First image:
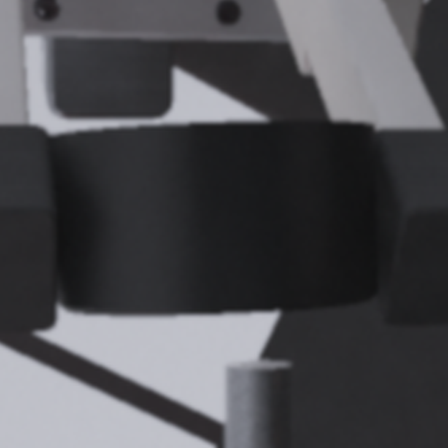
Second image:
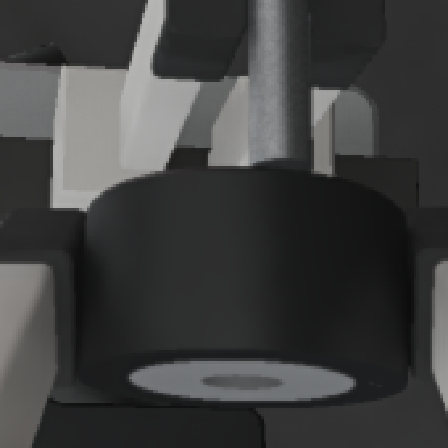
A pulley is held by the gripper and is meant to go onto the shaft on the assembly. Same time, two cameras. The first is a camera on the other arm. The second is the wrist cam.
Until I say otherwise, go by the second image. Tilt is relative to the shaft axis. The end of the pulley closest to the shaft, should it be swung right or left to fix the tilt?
It should be swung left.
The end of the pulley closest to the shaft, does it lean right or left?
It leans right.
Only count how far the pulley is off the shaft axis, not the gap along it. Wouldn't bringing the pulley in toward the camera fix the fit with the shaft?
No
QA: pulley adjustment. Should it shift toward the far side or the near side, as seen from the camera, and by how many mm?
Far side, 3.3 mm
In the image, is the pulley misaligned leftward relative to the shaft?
Yes
